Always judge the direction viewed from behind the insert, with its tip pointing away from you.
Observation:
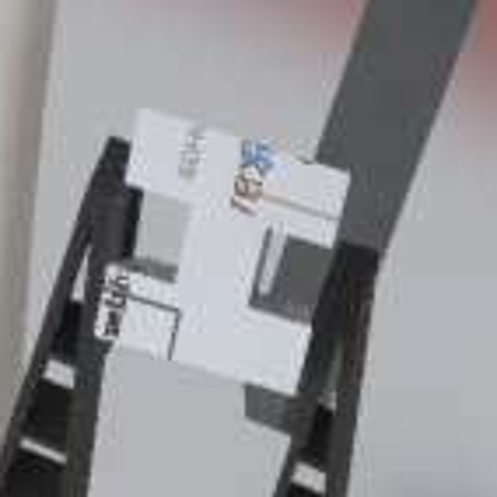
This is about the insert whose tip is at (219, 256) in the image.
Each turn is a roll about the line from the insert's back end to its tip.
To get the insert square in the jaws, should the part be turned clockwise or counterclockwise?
Counterclockwise
